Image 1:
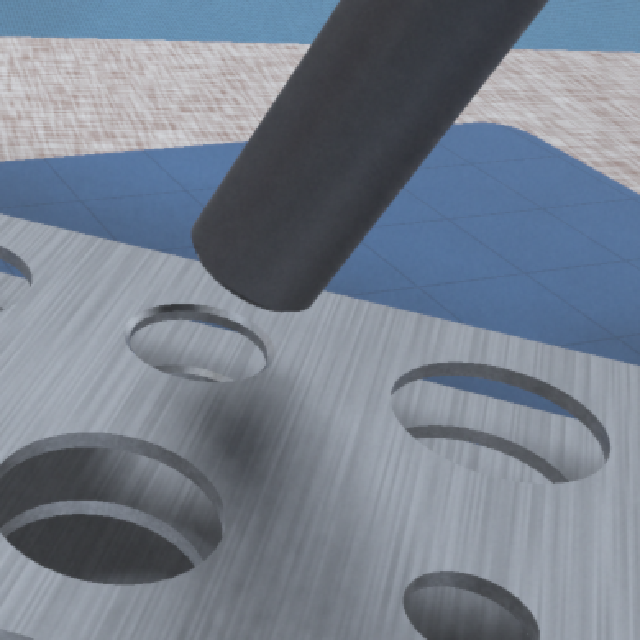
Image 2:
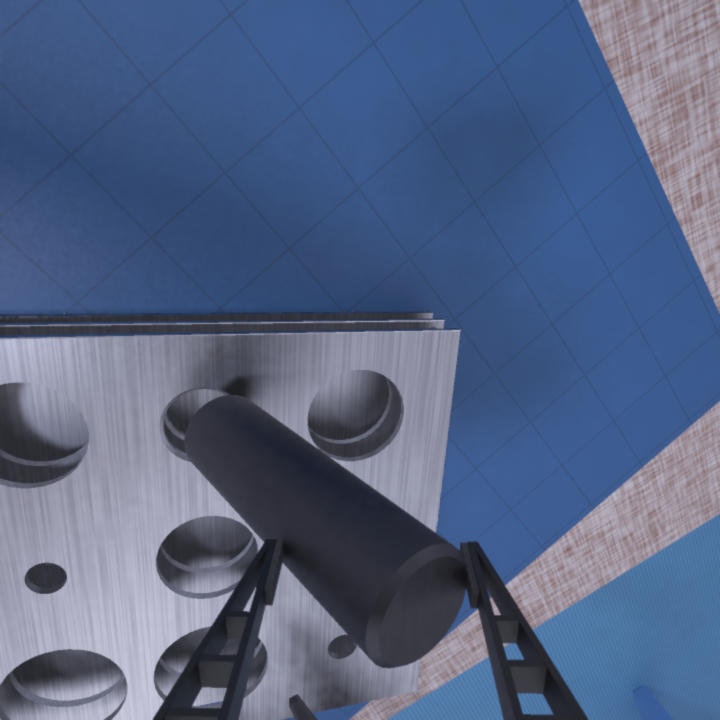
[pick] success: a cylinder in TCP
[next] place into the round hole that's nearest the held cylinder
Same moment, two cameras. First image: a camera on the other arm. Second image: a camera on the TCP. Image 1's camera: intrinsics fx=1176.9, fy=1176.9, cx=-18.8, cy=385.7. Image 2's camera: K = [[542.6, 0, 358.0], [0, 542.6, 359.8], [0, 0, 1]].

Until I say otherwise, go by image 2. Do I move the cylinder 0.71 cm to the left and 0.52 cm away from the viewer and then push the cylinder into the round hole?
No. Swing the cylinder's tail end 22° to the left, pivoting on its tip. Then make that move, and push it straight in.
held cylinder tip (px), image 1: (248, 269)
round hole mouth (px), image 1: (199, 340)
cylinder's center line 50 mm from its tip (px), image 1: (385, 77)
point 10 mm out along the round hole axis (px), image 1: (205, 302)
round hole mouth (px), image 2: (203, 426)
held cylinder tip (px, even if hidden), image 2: (223, 432)
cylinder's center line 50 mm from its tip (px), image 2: (290, 492)
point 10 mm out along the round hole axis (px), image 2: (203, 437)
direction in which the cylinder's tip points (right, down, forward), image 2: [-0.60, -0.27, 0.75]
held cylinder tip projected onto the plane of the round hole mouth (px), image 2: (221, 413)
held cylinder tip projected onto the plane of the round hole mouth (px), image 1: (235, 337)
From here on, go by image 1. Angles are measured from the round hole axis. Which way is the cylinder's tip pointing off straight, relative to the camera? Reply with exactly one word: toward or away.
away
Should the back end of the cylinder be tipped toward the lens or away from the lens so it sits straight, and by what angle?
Away from the lens, 3°
